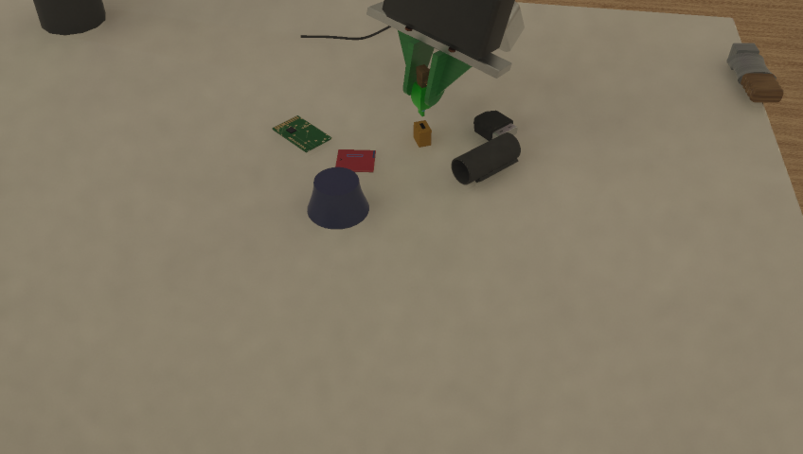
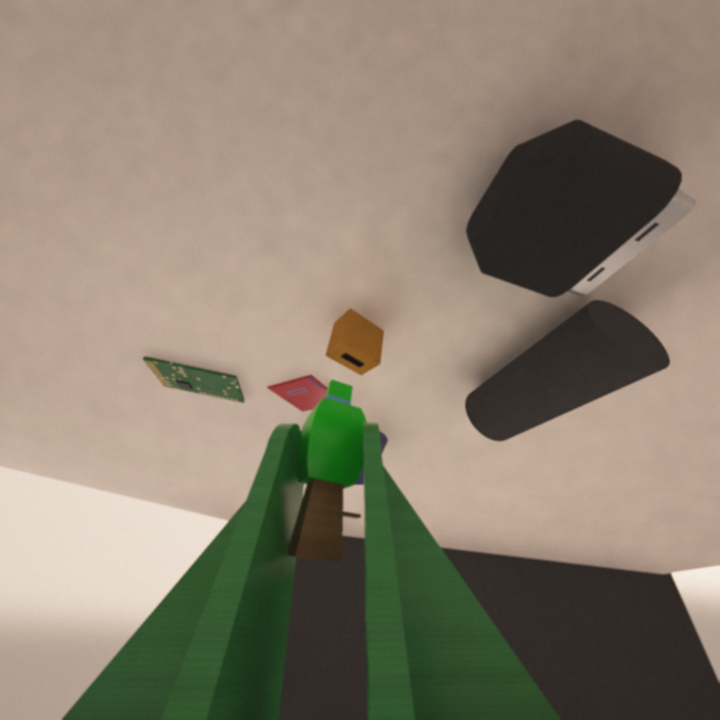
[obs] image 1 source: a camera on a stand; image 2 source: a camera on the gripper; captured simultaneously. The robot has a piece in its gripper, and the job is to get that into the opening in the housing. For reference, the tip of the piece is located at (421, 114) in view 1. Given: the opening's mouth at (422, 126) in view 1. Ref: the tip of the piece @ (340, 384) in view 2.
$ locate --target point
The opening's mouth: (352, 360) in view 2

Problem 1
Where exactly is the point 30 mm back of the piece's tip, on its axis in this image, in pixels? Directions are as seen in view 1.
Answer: (422, 78)

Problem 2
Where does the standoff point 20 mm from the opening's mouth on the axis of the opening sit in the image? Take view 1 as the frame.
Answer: (423, 102)

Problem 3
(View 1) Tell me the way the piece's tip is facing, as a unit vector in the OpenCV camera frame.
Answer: [-0.02, 0.71, 0.70]

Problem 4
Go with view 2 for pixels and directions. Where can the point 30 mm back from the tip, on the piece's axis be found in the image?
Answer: (321, 509)

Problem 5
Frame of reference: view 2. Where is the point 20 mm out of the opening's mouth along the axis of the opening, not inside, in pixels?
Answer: (340, 424)

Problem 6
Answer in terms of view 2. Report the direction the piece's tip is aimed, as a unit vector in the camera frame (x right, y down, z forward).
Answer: [0.10, -0.81, 0.58]

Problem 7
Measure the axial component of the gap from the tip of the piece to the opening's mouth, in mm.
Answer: 9 mm

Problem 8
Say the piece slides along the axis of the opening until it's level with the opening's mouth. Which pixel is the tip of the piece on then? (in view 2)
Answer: (346, 358)

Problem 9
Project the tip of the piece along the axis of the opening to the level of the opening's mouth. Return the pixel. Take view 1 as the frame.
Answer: (421, 124)

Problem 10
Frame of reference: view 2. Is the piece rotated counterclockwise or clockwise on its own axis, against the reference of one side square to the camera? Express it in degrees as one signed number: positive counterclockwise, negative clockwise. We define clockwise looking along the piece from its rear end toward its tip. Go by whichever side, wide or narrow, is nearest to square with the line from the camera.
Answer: -18

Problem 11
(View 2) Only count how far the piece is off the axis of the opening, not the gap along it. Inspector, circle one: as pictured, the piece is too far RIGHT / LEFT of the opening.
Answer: Left

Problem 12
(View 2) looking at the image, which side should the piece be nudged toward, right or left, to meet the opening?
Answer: right

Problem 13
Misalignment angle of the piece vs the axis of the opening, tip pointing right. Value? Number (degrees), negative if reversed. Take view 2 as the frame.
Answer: -2

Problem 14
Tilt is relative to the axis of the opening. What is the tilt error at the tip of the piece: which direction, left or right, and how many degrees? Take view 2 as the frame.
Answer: Left, 2°

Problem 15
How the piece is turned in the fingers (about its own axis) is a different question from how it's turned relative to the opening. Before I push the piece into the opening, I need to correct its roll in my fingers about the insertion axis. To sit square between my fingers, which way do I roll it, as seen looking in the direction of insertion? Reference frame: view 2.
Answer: Counterclockwise

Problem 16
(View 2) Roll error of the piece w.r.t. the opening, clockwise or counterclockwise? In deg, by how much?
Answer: counterclockwise, 12°
